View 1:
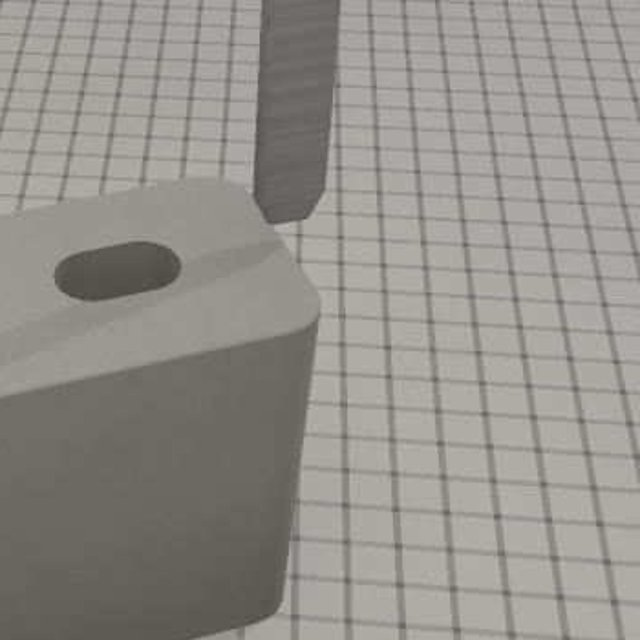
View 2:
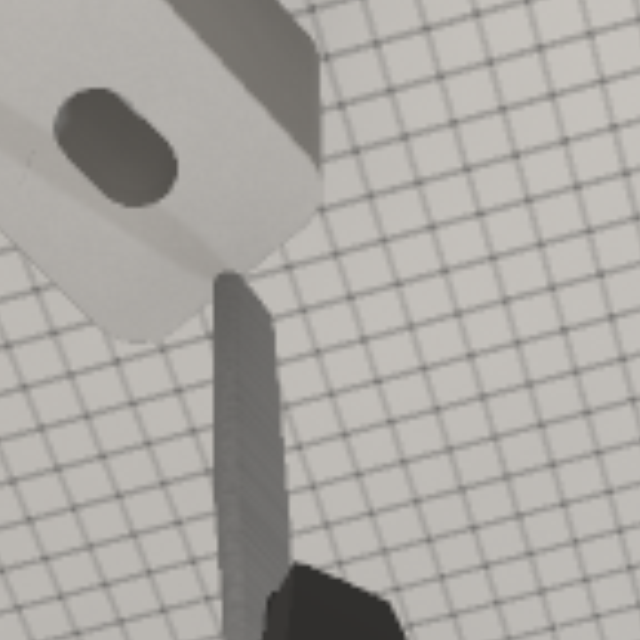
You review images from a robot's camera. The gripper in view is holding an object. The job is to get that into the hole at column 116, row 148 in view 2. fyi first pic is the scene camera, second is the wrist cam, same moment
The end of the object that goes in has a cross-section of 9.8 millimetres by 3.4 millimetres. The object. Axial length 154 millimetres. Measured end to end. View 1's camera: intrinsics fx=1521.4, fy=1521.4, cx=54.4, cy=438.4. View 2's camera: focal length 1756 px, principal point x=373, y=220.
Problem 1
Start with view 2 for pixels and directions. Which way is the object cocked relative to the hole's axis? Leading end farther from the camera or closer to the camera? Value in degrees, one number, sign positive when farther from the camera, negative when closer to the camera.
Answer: 3

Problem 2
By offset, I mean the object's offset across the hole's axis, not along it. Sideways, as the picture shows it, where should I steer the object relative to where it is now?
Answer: Further left

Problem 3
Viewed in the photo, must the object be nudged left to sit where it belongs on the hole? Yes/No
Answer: Yes

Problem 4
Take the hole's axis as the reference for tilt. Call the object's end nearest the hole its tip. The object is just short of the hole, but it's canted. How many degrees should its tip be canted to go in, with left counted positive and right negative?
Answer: -2°

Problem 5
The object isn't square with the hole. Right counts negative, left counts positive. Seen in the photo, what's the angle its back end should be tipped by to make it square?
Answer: 2°

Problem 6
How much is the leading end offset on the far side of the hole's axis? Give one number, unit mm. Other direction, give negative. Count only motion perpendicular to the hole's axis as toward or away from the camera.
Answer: 14.6

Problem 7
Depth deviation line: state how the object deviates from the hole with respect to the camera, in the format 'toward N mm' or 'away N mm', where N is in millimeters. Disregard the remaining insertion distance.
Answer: away 14.6 mm
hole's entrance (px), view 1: x=117, y=270
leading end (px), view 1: x=287, y=218
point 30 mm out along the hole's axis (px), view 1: x=119, y=68
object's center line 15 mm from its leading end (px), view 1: x=293, y=117
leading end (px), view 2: x=243, y=291
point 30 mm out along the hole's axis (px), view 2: x=87, y=238
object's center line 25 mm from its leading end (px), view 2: x=246, y=370
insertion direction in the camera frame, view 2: [-0.03, -0.36, 0.93]
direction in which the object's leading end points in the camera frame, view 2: [-0.08, -0.32, 0.95]
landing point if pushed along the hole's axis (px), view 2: x=244, y=282
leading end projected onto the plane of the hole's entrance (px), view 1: x=285, y=236

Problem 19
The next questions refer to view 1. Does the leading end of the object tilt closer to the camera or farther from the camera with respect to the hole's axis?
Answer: closer
